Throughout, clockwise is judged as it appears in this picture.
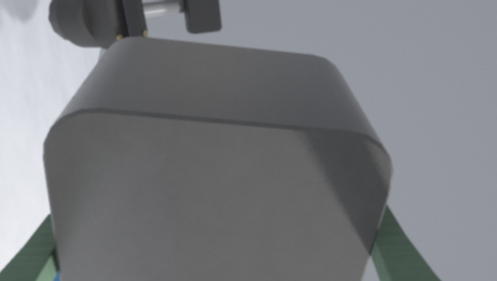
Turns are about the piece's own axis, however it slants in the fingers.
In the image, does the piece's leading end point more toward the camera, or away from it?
Away
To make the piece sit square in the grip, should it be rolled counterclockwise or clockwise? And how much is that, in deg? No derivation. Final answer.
Counterclockwise, 8°
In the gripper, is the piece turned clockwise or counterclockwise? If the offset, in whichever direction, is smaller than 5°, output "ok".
Clockwise
